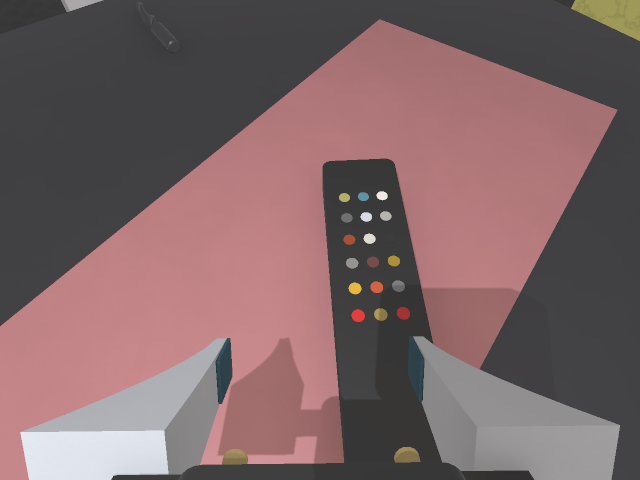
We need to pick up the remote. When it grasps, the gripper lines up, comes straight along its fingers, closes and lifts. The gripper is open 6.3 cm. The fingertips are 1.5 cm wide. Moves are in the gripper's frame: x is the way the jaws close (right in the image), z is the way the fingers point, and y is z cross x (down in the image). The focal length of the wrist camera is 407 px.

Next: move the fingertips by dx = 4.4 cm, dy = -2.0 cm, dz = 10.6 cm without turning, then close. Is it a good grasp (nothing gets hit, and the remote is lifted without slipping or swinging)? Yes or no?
No
